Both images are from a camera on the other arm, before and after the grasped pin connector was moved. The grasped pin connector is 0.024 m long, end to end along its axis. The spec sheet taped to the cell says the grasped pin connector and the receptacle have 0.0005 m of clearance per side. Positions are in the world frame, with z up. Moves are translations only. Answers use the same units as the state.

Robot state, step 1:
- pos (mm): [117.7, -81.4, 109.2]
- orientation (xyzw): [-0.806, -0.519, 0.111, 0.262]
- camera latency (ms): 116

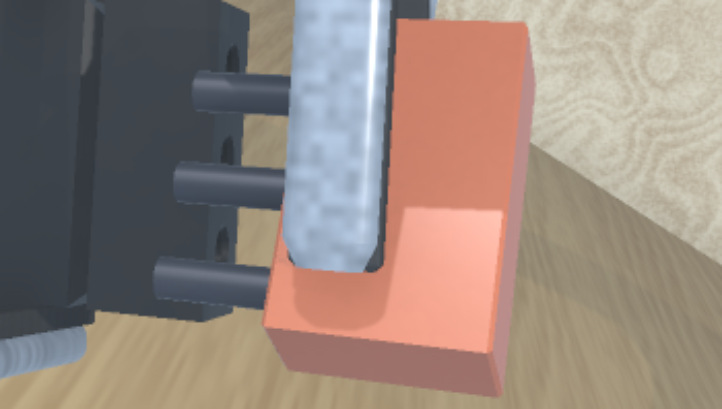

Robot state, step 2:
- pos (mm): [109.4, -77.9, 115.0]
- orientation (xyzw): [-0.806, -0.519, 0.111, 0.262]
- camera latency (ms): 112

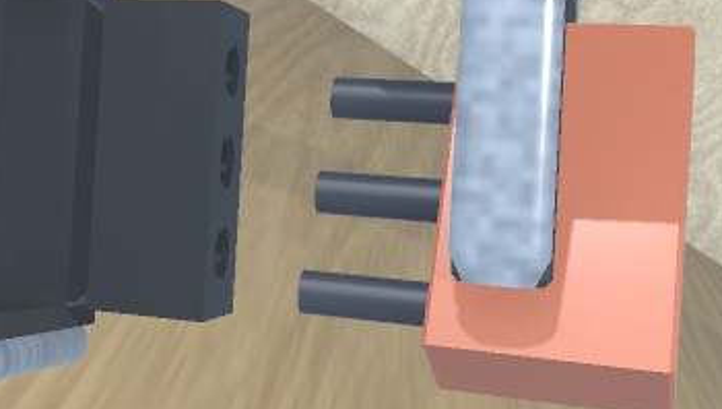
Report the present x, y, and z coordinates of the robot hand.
[109.4, -77.9, 115.0]
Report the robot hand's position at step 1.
[117.7, -81.4, 109.2]
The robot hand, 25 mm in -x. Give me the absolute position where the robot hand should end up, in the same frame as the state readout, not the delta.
[84.4, -77.9, 115.0]
